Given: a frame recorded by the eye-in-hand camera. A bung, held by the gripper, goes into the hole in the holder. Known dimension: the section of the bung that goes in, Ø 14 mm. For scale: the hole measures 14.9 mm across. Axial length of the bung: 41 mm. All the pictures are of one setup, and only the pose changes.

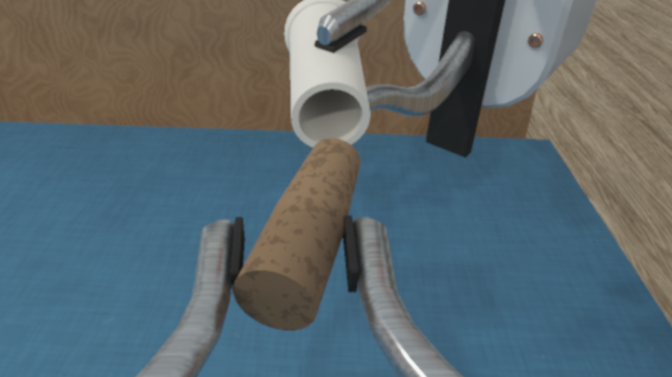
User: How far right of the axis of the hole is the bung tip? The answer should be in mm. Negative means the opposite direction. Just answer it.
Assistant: 0
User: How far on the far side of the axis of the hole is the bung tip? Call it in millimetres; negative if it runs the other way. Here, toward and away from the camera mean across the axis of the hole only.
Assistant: 0
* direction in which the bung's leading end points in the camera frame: [0.30, -0.67, 0.68]

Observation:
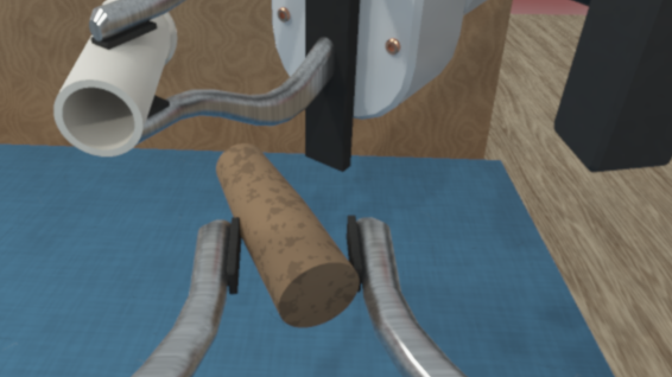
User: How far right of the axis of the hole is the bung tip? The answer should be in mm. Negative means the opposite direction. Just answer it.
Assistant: 31
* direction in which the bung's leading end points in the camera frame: [-0.37, -0.62, 0.69]

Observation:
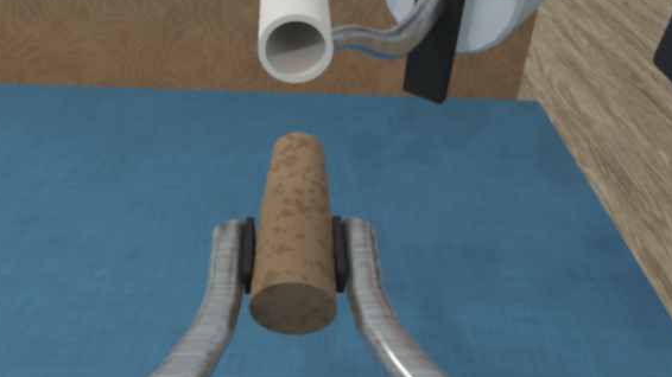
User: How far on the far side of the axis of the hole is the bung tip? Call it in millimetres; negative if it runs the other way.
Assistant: 5
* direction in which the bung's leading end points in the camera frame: [0.03, -0.74, 0.67]

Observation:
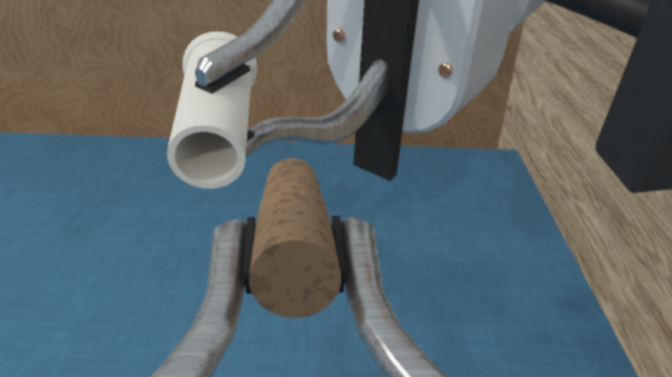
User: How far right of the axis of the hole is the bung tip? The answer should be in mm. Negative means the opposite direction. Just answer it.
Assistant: 20
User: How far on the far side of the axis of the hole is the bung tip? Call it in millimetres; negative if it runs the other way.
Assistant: -4
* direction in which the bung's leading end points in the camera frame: [0.00, -0.48, 0.88]
